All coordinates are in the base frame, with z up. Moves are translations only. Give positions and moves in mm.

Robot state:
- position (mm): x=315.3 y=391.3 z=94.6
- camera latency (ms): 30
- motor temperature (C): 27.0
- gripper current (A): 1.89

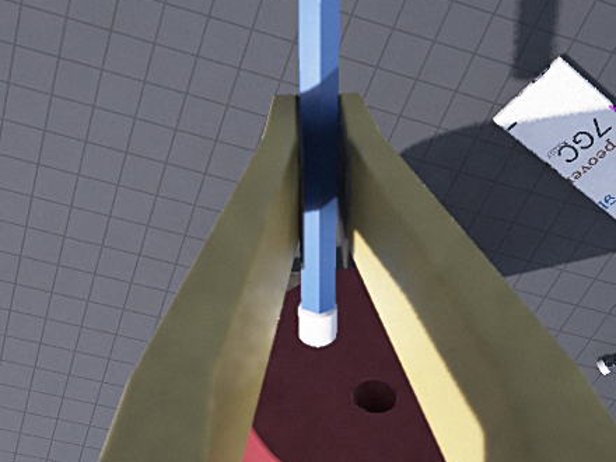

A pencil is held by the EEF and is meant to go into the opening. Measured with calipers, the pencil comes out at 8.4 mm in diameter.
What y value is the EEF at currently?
391.3

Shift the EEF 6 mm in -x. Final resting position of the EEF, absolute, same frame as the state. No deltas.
x=309.3 y=391.3 z=94.6
